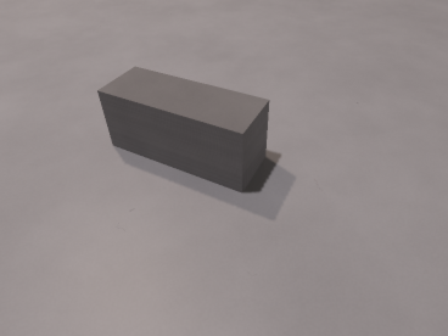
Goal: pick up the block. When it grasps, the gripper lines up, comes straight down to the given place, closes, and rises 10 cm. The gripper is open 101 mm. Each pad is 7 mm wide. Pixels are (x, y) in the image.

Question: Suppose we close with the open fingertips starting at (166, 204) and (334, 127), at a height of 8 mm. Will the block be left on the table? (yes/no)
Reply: yes
